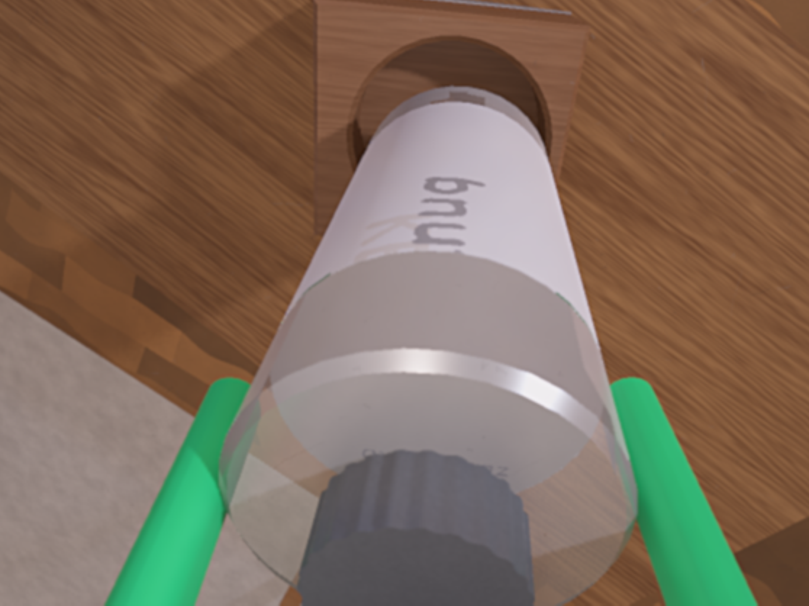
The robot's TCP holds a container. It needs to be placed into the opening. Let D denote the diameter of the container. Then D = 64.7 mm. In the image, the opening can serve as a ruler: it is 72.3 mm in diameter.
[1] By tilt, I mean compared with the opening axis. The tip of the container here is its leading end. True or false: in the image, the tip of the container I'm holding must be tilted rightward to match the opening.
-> False
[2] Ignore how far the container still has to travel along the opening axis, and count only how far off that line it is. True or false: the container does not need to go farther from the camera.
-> True
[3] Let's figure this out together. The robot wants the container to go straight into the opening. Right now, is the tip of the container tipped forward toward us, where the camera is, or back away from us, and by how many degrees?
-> Forward toward us, 2 degrees.
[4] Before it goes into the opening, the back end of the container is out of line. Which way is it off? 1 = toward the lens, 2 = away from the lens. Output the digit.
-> 2
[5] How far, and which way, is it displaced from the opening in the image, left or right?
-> 2.3 mm right
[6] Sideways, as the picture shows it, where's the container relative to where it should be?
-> Too far right
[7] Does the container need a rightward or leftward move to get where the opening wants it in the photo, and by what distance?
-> Leftward, 2.3 mm
